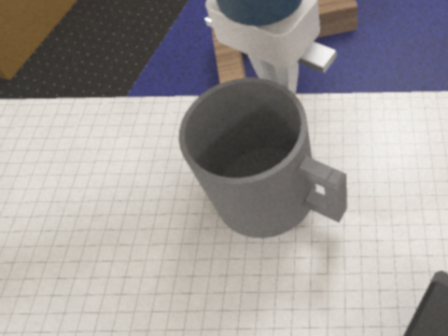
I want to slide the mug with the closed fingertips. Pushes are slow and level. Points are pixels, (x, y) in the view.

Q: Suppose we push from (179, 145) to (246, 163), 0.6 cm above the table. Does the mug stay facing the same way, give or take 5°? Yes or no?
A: No

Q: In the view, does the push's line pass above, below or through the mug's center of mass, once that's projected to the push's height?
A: Above it

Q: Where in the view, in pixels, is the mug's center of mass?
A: (265, 170)

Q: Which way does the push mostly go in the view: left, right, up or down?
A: right
